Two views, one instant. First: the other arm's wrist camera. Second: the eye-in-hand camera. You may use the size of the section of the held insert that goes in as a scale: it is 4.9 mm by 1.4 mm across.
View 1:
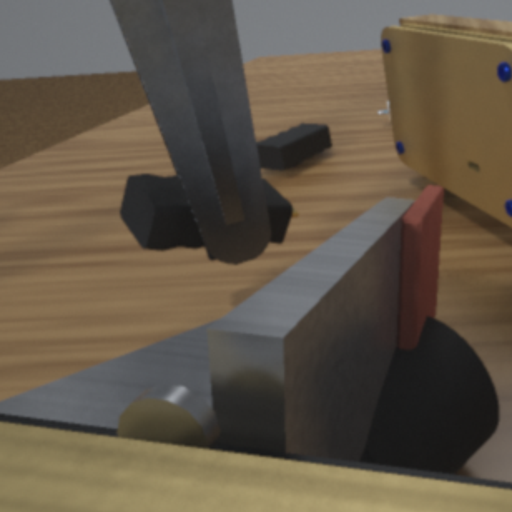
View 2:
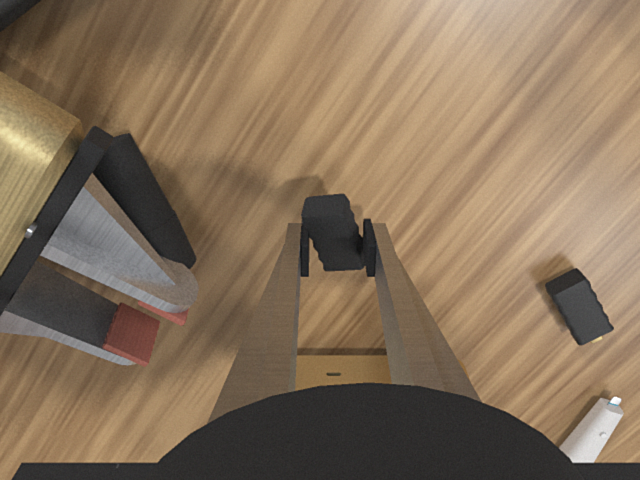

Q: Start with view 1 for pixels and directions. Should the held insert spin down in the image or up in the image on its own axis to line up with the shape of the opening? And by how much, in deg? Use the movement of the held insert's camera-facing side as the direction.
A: Up, 13°
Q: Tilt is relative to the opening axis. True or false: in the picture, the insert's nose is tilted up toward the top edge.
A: False
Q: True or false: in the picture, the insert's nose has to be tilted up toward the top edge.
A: True
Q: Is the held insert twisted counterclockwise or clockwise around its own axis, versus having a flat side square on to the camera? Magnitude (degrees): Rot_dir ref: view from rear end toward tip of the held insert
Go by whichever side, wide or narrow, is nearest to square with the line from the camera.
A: Hard to tell from this view: somewhere between 54° clockwise and 19° clockwise. A closer look or another angle would help.
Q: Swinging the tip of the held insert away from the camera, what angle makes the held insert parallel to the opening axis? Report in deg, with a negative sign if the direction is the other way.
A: -24
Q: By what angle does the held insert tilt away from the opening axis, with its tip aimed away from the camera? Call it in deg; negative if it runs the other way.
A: 24
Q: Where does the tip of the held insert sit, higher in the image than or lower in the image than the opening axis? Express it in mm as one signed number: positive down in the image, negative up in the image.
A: -1
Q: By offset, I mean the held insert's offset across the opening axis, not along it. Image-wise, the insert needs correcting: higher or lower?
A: Lower
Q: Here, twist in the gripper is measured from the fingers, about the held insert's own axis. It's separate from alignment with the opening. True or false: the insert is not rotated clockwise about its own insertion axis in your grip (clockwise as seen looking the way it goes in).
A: False
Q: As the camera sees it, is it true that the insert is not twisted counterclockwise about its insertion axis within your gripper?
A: Yes
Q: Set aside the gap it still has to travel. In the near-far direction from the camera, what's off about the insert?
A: It's too far from the camera.
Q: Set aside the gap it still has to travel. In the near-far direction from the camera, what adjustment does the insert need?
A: Move it nearer the camera.
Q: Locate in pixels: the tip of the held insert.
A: [293, 210]
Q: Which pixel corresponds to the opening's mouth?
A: [473, 166]
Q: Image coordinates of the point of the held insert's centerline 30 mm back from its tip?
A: [141, 211]
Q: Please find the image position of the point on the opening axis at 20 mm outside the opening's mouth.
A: [400, 187]
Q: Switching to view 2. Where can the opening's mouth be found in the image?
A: [333, 374]
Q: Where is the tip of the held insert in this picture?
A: [348, 268]
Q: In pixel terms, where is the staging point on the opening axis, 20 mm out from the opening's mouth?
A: [334, 328]
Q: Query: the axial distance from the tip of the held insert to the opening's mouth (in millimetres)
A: 44 mm
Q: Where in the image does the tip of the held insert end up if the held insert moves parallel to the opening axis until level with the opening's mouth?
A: [346, 373]
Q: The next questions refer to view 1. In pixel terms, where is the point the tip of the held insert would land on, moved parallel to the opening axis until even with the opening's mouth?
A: [464, 162]
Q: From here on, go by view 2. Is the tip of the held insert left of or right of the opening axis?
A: Right
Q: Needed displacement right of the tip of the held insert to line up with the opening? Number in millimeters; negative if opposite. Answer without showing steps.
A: -4
